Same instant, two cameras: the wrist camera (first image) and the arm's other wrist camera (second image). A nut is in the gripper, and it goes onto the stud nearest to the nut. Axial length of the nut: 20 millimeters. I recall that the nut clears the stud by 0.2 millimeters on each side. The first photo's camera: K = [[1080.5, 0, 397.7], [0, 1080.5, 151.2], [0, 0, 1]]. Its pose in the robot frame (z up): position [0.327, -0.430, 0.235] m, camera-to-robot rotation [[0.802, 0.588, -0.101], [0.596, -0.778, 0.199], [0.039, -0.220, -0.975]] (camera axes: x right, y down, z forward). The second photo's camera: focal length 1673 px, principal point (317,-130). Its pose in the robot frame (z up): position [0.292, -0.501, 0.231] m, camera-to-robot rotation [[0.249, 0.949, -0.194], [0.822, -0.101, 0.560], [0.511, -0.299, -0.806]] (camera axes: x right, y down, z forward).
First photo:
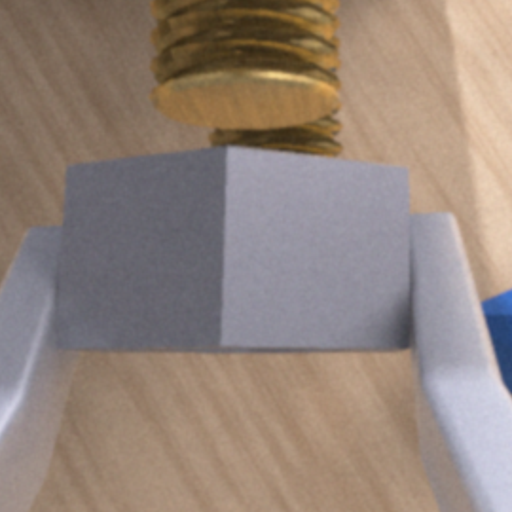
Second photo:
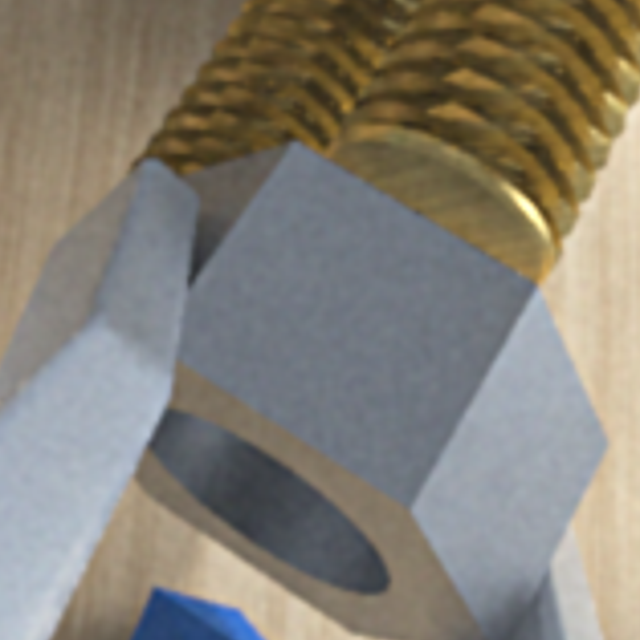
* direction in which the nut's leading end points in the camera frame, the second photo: [0.52, -0.65, 0.55]
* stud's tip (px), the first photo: (246,108)
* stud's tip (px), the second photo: (432,219)
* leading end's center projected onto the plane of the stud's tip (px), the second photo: (433,219)
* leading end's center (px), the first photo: (248,181)
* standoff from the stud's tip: 9 mm
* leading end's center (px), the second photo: (386,303)
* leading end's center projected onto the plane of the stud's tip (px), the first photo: (247,108)
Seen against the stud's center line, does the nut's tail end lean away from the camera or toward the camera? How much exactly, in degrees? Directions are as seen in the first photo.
away, 1°
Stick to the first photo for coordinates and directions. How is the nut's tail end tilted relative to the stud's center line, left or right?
left
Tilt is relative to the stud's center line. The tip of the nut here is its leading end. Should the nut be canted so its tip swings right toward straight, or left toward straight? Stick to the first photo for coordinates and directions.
Left
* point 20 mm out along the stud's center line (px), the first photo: (248,268)
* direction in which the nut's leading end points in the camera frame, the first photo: [0.00, -0.98, 0.20]
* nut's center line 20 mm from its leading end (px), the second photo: (263,498)
